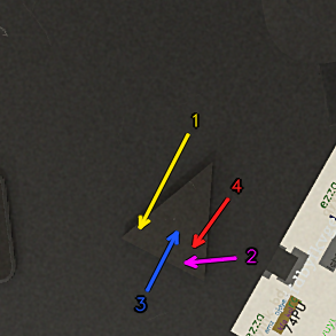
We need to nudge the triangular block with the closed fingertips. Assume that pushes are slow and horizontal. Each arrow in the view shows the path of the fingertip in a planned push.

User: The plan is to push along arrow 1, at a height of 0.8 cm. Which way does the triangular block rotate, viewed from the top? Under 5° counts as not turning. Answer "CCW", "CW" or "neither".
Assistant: CCW
